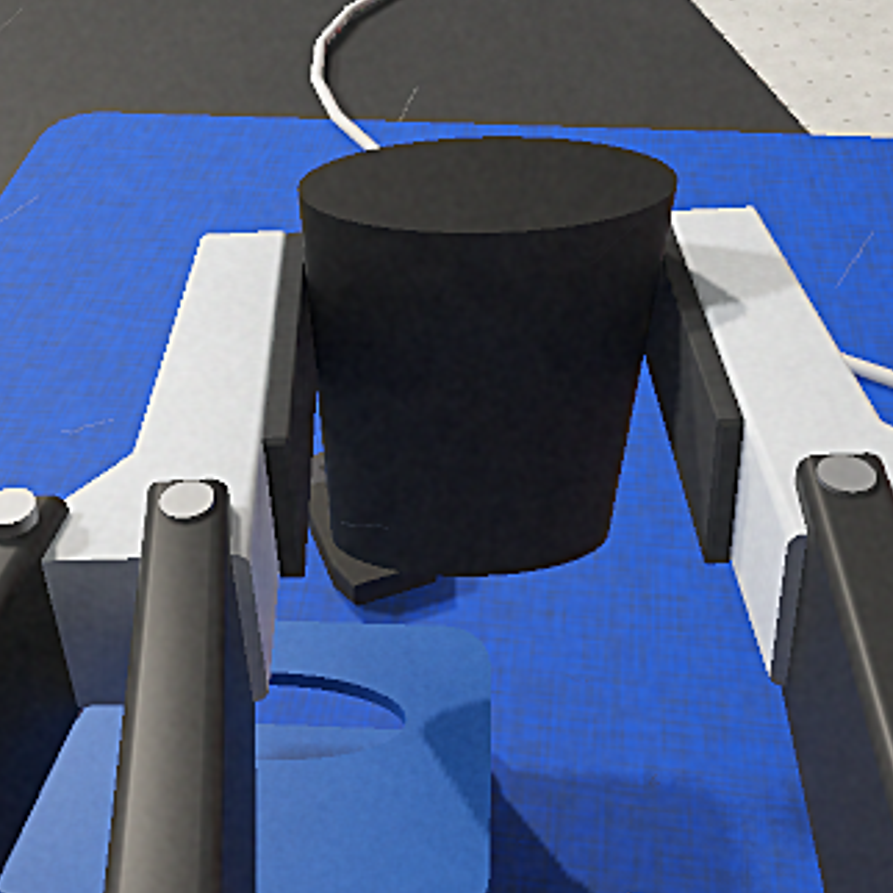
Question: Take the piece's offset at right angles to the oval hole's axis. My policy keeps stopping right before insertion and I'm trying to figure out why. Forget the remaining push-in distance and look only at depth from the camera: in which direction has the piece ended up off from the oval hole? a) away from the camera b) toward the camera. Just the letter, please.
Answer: a

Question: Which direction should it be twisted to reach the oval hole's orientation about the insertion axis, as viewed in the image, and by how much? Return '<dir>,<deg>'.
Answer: clockwise,4

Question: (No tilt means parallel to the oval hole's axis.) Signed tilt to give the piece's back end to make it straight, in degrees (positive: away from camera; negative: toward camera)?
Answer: +12°

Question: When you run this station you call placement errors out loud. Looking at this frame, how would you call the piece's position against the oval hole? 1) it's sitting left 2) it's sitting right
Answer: 2

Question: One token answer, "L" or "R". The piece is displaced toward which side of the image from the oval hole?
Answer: R
